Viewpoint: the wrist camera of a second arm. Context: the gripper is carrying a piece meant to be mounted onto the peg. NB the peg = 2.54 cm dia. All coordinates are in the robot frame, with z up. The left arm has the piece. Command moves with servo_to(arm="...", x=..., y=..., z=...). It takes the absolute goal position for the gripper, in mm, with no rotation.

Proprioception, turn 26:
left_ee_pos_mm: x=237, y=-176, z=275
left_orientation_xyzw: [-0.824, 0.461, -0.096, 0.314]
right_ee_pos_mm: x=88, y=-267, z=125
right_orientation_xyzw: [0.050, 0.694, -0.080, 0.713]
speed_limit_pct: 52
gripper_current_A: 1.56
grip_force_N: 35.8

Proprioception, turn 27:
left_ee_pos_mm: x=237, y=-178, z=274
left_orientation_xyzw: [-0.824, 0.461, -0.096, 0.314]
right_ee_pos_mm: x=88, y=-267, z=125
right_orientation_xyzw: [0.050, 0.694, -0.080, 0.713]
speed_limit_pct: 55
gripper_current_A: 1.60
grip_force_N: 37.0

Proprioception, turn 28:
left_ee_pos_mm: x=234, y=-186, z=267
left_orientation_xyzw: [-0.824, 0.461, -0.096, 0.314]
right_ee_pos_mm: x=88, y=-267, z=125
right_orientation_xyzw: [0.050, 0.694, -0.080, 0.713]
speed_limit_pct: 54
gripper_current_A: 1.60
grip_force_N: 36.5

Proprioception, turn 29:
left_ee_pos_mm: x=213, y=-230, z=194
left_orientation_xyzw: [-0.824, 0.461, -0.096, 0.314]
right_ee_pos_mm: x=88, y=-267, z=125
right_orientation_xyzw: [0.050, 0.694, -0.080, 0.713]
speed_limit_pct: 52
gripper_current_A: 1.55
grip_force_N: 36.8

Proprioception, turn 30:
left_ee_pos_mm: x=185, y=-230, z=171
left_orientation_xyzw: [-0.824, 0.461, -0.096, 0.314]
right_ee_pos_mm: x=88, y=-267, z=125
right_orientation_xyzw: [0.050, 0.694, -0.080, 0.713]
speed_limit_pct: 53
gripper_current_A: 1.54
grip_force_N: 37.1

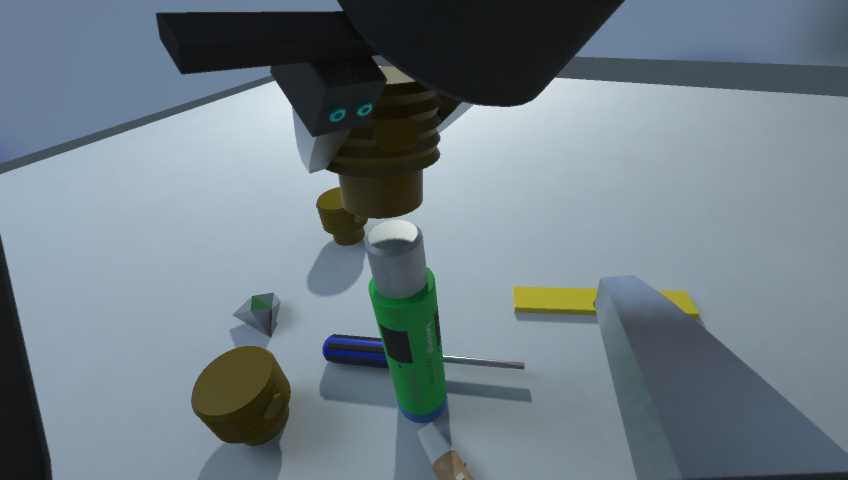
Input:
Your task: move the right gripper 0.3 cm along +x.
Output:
servo_to(arm="right", x=91, y=-267, z=125)
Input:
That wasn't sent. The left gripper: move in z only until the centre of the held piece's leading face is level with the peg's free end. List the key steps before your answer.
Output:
Now at x=185, y=-230, z=171
Move by x=0, y=0, z=-14
x: 185 + 0 = 185
y: -230 + 0 = -230
z: 171 - 14 = 157
Answer: servo_to(arm="left", x=185, y=-230, z=157)
